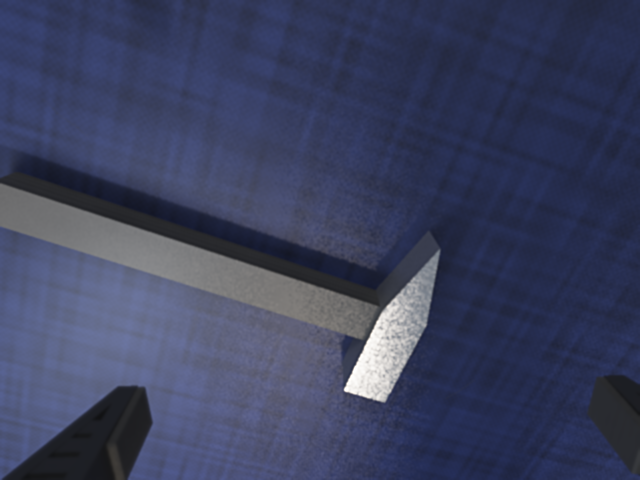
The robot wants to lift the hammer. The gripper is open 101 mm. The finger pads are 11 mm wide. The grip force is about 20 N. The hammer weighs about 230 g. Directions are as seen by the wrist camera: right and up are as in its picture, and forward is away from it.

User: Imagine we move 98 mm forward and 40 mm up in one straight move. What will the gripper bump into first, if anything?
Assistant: The hammer
